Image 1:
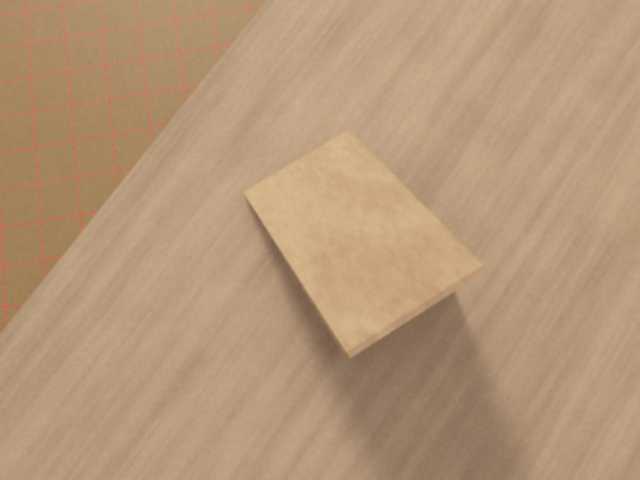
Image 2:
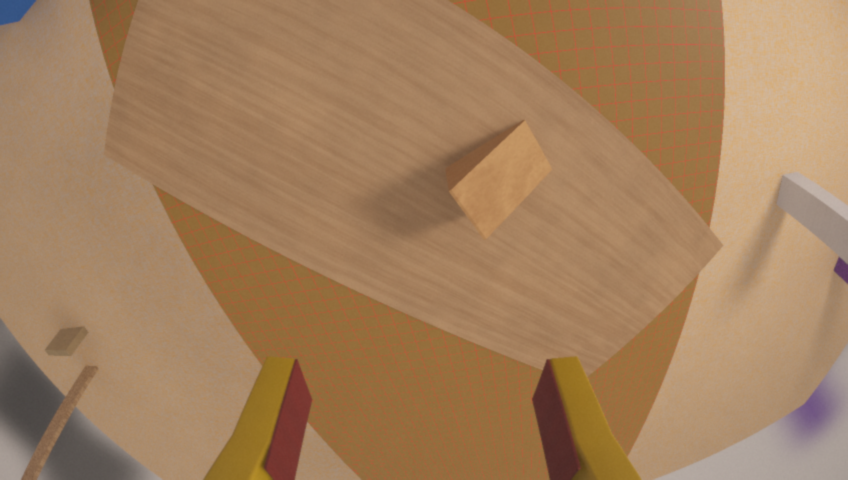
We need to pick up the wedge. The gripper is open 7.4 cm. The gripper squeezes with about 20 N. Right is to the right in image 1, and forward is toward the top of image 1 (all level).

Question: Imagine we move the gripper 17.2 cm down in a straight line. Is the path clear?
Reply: No
